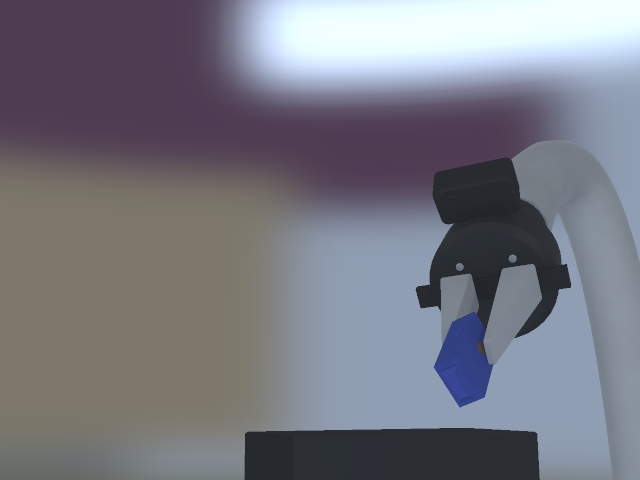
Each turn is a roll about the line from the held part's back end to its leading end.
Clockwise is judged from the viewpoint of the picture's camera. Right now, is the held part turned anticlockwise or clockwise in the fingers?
Anticlockwise
